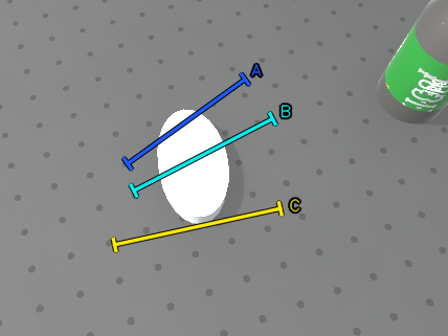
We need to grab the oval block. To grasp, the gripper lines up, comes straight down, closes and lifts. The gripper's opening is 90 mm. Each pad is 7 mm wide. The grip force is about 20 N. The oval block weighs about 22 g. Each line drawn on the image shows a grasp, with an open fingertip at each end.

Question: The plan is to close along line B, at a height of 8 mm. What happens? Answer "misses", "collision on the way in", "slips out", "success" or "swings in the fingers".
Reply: success
